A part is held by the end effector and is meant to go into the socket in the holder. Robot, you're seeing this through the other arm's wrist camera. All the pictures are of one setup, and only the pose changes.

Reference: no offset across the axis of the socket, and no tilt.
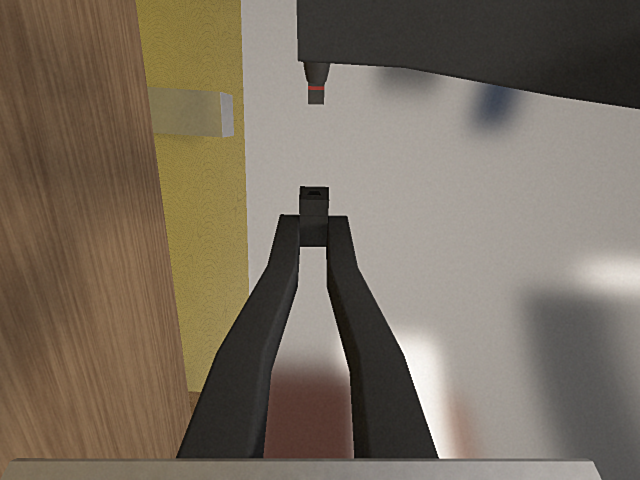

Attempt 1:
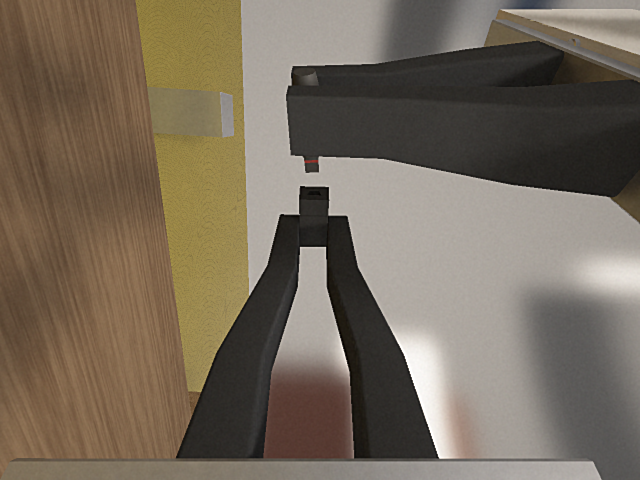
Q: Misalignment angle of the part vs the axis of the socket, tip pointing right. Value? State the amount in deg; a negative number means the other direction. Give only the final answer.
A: 4
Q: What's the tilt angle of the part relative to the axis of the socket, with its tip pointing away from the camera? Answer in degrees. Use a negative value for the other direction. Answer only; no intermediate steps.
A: 4
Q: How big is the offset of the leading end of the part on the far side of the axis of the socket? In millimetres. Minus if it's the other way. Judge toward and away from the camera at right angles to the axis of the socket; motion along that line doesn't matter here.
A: -2.5
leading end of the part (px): (312, 170)
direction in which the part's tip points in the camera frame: [0.04, 0.65, 0.76]
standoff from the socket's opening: 10.4 mm

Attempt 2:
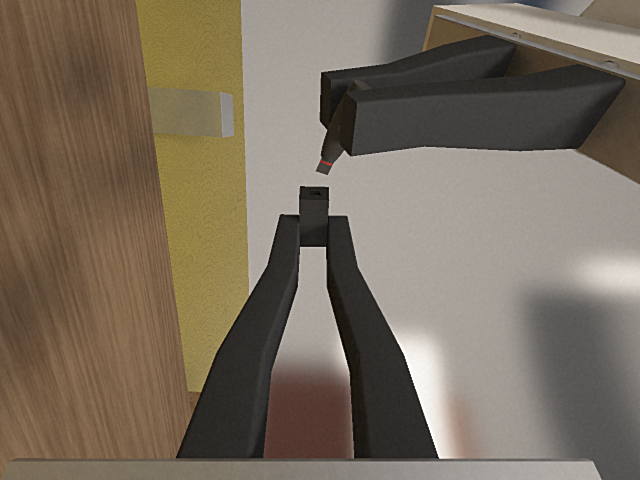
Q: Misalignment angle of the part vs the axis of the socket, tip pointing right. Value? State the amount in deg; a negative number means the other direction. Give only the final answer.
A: -20
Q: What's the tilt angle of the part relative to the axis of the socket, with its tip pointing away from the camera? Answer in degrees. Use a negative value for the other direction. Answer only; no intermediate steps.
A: 1
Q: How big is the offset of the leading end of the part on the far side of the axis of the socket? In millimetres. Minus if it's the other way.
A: 1.4
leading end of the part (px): (321, 171)
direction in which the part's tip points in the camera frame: [-0.37, 0.63, 0.68]
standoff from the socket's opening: 7.7 mm

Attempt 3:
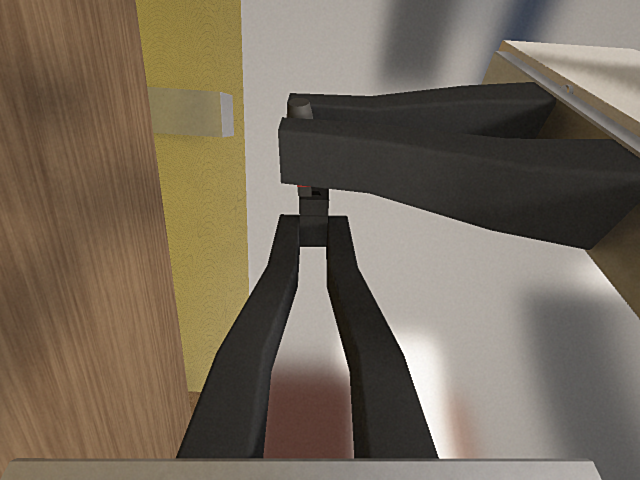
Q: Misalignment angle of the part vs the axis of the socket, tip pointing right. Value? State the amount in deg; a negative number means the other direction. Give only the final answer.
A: 3
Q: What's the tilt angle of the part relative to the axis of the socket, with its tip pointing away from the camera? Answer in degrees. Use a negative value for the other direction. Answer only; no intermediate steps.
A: 2
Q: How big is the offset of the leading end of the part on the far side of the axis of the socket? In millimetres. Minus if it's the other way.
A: -6.7
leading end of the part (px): (305, 194)
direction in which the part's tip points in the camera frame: [0.01, 0.67, 0.74]
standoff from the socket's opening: 4.5 mm

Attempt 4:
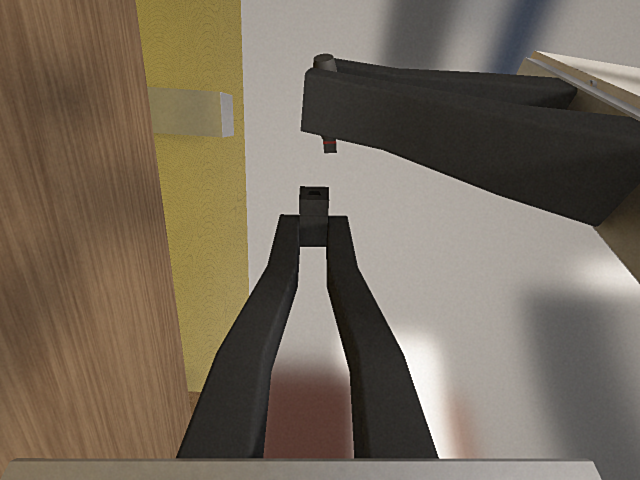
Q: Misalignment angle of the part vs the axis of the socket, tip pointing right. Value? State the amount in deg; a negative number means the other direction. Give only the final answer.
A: 7
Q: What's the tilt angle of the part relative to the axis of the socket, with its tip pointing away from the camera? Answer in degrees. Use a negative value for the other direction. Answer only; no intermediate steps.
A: 6
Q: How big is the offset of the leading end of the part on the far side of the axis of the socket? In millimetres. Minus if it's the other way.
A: 8.1
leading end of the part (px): (330, 151)
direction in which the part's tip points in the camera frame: [0.09, 0.61, 0.78]
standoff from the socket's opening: 11.3 mm

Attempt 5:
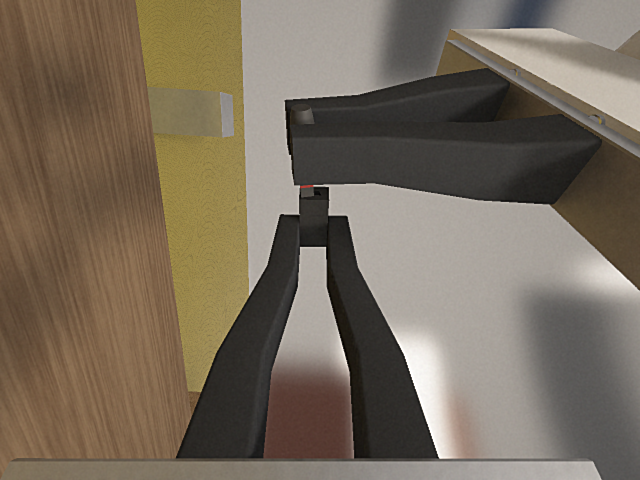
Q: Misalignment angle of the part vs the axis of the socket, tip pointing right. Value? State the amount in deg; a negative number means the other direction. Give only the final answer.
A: 3
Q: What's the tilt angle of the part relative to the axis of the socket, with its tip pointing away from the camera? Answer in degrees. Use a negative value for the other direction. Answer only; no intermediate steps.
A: -1
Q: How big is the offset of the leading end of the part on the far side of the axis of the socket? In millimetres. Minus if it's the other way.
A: -2.2
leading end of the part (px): (307, 195)
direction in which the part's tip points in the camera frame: [0.02, 0.71, 0.71]
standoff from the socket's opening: 0.8 mm

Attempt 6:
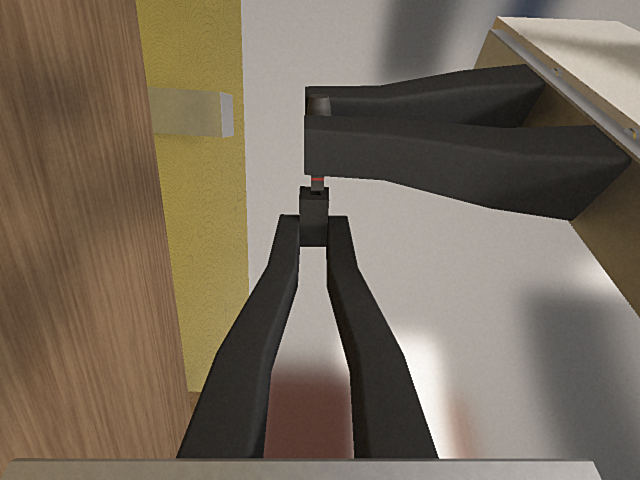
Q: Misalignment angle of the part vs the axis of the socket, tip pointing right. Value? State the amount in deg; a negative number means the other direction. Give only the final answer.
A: 0
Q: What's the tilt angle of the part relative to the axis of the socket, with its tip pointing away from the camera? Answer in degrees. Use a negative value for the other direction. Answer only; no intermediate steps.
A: -7
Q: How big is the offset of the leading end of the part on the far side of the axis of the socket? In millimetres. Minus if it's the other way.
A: -1.1
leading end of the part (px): (317, 189)
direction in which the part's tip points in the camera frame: [-0.03, 0.78, 0.62]
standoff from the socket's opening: 2.4 mm

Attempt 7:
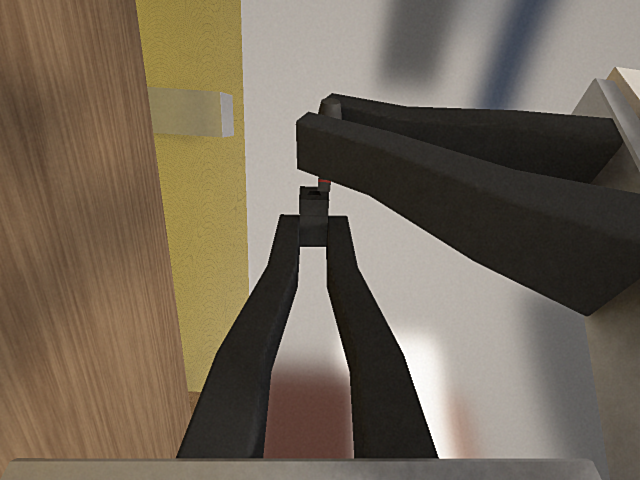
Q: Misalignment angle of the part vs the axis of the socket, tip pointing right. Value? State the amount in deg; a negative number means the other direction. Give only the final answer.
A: -1
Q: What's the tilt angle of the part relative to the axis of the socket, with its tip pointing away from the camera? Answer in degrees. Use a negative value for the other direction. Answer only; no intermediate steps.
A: -2
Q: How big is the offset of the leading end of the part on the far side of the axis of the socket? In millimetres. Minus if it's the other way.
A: -0.2
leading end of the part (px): (323, 190)
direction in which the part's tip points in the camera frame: [-0.06, 0.73, 0.69]
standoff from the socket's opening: 1.6 mm
